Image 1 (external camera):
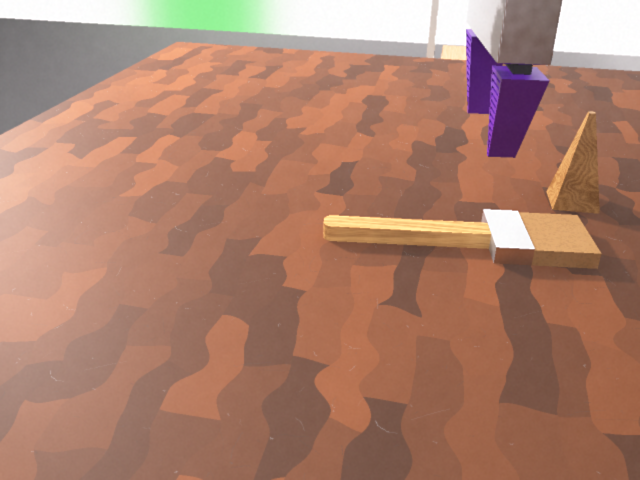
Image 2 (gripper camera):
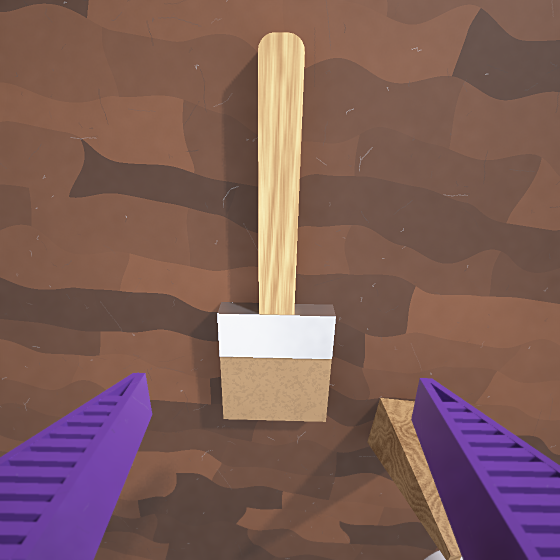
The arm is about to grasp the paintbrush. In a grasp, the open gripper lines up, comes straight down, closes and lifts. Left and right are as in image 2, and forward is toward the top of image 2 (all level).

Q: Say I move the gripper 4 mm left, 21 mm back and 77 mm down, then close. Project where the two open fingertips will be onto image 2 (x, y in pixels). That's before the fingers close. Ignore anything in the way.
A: (197, 326) and (355, 329)

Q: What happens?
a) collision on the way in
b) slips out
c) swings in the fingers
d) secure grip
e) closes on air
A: d

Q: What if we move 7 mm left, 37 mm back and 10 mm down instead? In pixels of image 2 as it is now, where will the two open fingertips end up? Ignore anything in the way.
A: (152, 450) and (372, 455)

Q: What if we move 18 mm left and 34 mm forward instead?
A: (69, 299) and (369, 304)

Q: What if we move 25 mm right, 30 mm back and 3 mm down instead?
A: (232, 456) and (470, 461)

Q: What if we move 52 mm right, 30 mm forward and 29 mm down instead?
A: (308, 273) and (549, 277)
